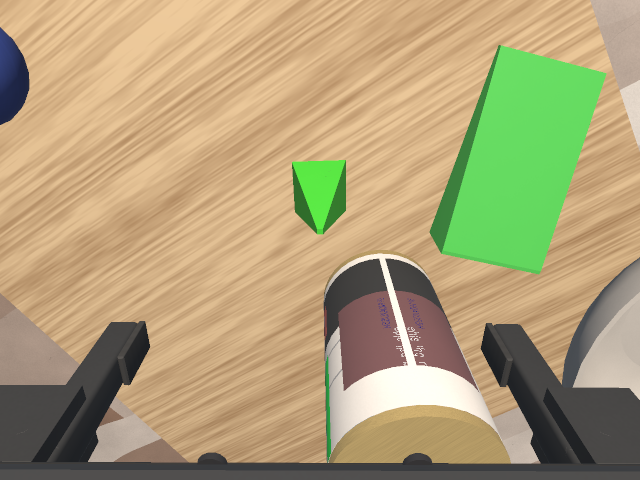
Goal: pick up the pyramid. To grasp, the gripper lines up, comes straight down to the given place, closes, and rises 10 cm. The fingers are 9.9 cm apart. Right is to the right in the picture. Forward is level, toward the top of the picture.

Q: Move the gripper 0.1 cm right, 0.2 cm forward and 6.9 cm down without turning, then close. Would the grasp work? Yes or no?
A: Yes

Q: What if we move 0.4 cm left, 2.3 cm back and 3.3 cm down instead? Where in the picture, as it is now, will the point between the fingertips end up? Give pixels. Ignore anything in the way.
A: (305, 329)

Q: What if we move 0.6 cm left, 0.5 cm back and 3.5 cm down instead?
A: (299, 287)
